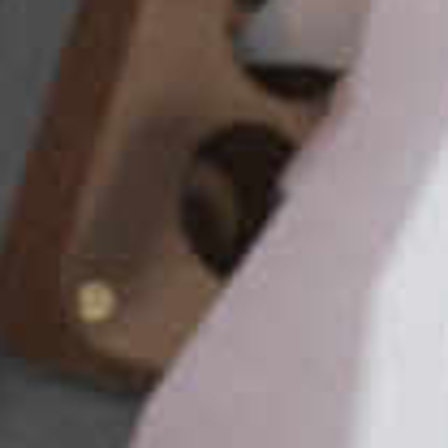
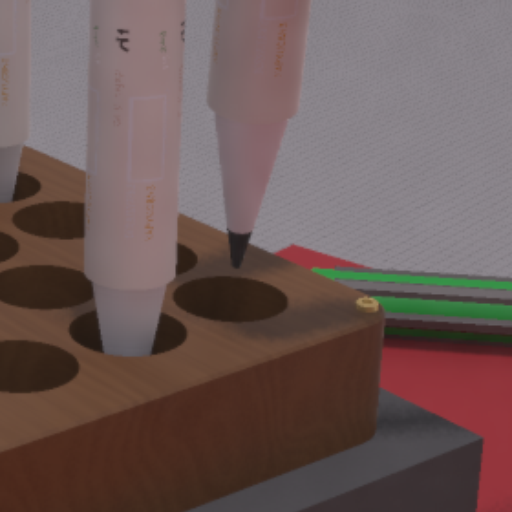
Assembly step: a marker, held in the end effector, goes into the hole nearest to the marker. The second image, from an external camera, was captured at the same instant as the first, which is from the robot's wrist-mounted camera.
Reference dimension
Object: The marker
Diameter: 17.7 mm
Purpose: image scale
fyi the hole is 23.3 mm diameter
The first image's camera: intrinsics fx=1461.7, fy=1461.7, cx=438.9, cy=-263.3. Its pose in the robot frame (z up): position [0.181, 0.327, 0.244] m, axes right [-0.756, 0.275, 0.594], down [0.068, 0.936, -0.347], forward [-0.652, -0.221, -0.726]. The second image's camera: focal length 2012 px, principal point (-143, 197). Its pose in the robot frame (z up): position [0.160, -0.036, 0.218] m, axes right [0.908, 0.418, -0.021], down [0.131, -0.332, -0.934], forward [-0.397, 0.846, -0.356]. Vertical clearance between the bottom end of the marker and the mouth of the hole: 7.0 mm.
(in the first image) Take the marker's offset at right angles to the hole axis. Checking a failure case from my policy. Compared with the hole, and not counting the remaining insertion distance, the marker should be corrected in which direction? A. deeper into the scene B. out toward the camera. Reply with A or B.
A
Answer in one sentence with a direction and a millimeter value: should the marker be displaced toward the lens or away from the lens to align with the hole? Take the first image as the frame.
It should be displaced 0.6 mm away from the lens.
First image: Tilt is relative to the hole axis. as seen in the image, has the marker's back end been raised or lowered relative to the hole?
it's been raised.
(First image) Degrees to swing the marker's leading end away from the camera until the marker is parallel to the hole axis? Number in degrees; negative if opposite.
-5
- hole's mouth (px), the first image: (250, 202)
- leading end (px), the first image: (273, 203)
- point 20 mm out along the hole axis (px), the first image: (325, 184)
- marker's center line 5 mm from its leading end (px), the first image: (287, 194)
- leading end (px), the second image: (236, 266)
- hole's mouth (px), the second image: (230, 298)
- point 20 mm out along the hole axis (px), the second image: (234, 207)
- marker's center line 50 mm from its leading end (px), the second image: (258, 44)
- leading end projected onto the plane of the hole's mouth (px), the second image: (234, 297)
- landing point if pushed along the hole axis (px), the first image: (248, 208)
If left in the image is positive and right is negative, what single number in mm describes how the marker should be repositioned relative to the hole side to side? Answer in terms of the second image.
+0.8 mm
